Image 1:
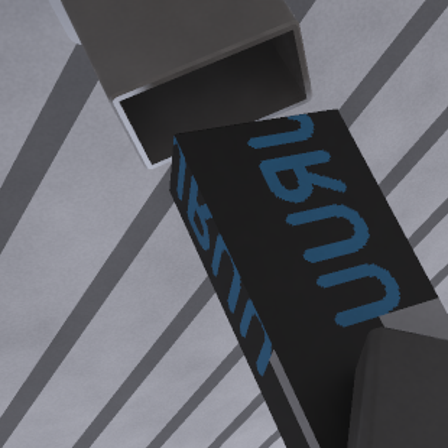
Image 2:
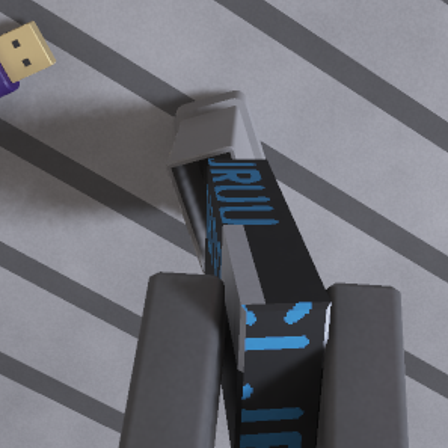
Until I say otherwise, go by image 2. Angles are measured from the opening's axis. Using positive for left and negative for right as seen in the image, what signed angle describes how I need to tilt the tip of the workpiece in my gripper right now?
-8°
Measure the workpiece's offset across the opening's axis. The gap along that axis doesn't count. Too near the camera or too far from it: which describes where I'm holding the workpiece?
Too near the camera.
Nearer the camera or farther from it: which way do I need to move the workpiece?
Farther from it.
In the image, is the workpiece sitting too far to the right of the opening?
Yes
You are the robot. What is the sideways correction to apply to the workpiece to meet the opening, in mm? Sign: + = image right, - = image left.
-3.6 mm
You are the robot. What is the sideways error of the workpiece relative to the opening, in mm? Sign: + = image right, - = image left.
+3.6 mm
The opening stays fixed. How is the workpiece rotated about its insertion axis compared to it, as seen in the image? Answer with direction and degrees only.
clockwise 19 degrees
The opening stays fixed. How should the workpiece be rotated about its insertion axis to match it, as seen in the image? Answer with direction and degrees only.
counterclockwise 19 degrees
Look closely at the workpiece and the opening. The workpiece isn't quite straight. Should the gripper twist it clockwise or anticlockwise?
anticlockwise
